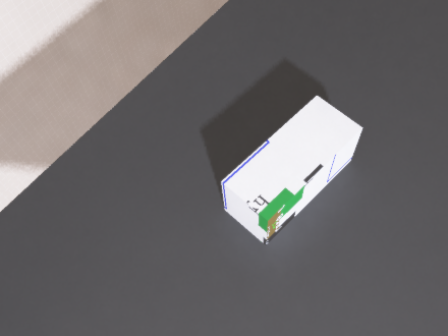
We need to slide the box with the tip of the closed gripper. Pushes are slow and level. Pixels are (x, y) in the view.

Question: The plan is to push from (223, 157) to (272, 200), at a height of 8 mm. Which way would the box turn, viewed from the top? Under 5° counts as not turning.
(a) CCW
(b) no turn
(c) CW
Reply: a
